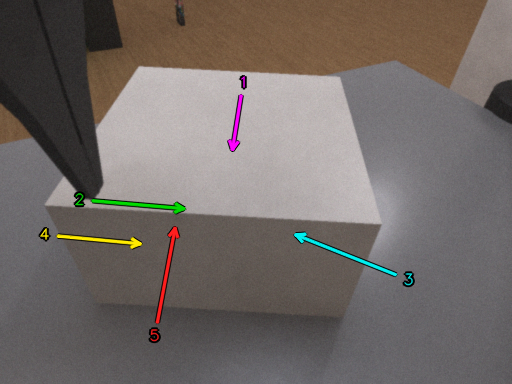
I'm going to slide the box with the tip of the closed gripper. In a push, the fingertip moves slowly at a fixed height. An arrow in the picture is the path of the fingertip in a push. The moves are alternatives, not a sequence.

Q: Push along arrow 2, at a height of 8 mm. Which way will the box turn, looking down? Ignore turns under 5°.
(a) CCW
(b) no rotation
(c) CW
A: b

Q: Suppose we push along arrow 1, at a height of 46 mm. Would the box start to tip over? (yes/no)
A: no

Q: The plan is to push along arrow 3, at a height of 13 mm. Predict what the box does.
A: It slides along with almost no turn.
